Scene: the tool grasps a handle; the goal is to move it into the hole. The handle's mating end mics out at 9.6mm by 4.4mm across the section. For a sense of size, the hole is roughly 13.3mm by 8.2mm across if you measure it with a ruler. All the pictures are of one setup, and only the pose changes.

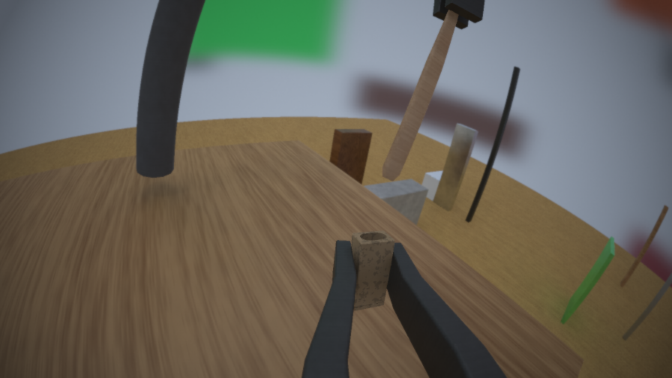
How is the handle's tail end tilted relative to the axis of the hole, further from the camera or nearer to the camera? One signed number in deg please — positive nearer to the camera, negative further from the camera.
-11
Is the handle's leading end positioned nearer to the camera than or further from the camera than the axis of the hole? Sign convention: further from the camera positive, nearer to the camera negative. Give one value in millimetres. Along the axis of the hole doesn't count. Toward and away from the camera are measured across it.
+4
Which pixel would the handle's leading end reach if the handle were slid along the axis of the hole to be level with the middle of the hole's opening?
(381,234)

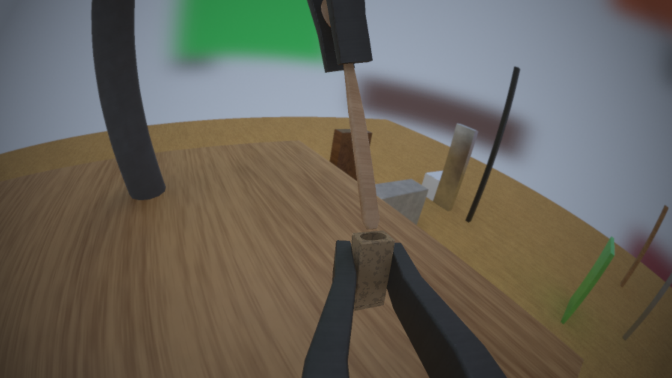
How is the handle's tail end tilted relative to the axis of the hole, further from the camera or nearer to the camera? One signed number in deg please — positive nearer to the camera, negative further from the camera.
-25
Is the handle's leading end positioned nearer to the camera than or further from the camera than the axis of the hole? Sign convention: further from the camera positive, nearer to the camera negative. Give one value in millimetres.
+2
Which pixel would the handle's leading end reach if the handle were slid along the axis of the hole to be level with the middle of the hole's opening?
(371,234)

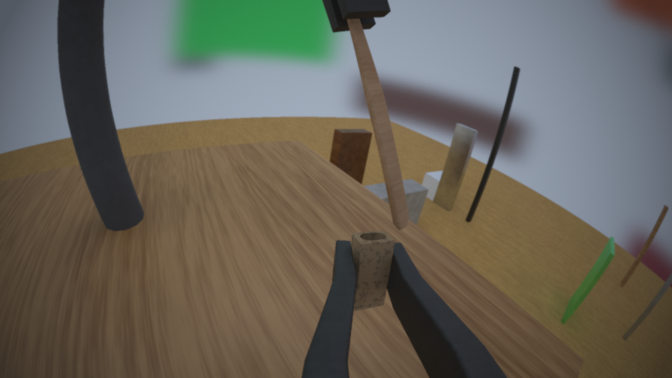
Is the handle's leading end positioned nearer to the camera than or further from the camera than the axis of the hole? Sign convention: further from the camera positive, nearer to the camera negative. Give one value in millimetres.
+4
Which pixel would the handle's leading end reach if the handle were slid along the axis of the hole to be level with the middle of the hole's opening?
(400,237)

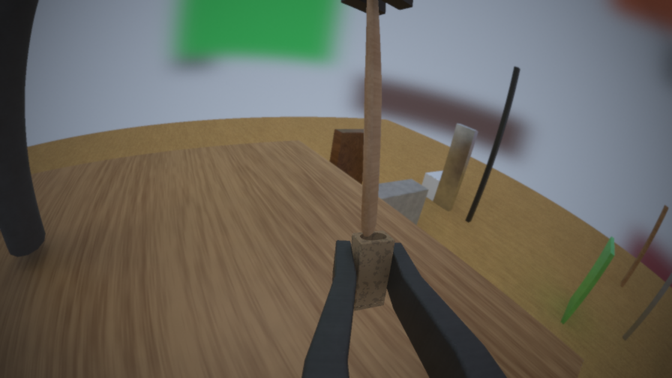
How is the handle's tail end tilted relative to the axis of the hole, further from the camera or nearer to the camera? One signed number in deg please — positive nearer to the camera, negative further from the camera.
+2
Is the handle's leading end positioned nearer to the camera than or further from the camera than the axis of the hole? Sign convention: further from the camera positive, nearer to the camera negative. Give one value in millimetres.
-11
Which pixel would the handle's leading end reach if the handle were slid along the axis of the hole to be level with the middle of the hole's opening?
(366,245)
